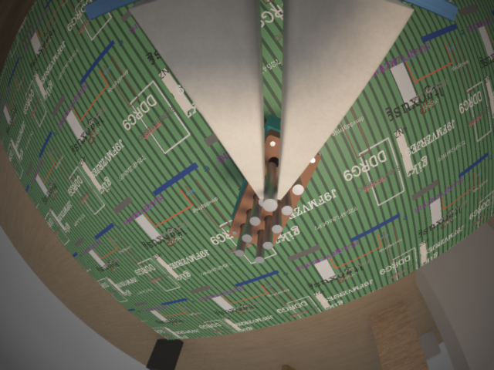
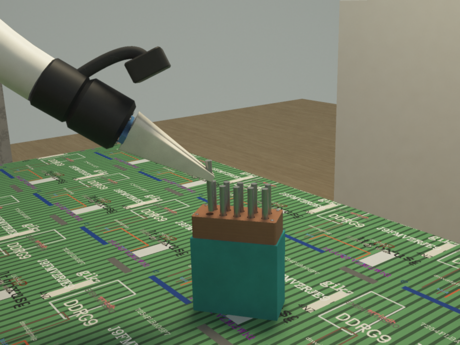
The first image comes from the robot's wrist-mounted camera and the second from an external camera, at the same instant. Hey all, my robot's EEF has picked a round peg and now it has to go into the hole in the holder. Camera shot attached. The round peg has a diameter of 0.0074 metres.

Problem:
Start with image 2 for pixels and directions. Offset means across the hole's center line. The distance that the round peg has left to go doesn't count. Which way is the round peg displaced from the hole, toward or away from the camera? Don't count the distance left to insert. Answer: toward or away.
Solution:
toward

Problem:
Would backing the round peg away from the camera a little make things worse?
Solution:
No

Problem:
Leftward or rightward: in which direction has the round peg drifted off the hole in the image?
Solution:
Rightward

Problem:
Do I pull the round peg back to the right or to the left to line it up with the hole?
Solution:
left
